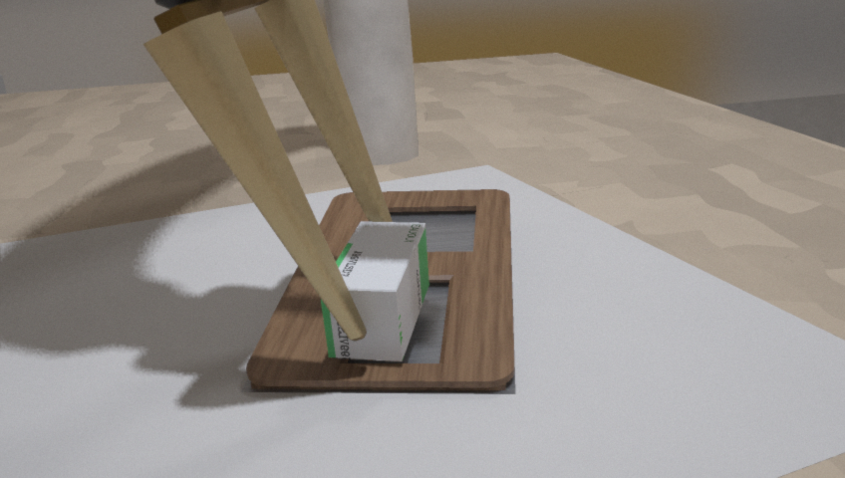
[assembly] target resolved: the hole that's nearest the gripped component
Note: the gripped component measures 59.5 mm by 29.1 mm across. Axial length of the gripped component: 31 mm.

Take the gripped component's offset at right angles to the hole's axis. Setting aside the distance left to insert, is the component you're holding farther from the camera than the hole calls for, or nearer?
Nearer
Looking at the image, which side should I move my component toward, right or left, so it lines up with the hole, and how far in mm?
Right, 8 mm
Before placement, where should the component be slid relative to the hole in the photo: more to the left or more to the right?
It should be slid more to the right.
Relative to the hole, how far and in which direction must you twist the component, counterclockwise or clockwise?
Twist it 5.2° counterclockwise.
